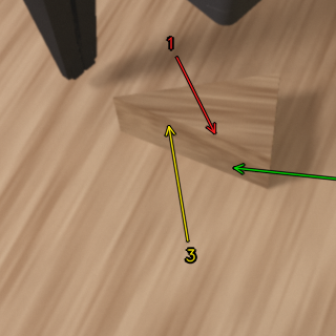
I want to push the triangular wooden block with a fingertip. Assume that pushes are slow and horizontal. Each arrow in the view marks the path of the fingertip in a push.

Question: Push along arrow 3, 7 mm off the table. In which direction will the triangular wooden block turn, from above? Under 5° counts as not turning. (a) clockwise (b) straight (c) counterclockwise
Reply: a
